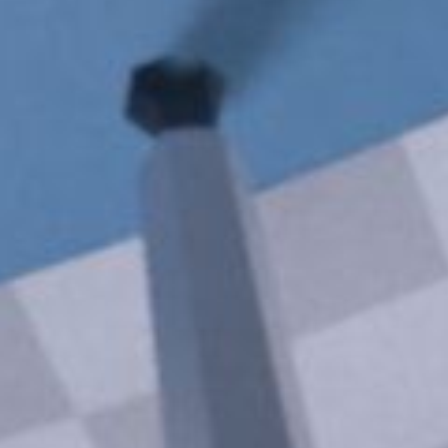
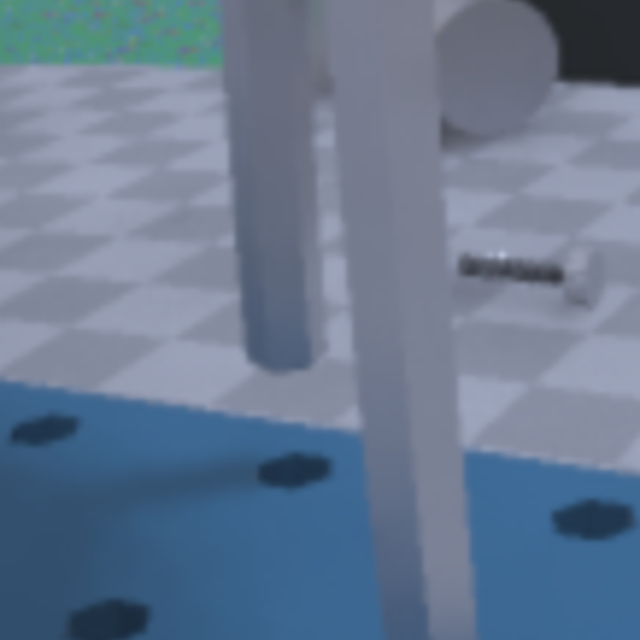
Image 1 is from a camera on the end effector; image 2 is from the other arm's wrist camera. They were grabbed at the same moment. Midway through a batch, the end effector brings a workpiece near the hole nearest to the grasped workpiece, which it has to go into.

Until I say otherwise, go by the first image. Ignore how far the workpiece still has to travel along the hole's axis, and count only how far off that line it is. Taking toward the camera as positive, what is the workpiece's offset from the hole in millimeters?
-1 mm
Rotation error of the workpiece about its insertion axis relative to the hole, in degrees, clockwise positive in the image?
+22
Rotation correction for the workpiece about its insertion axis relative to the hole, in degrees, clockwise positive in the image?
-22
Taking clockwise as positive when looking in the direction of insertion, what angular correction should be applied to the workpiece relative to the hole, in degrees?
-22°
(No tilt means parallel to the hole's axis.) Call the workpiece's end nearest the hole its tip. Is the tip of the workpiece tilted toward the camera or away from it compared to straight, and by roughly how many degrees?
Toward the camera, 2°
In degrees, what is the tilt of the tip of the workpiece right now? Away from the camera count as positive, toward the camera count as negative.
-2°
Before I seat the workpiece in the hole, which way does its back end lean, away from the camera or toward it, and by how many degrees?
Away from the camera, by 2 degrees.
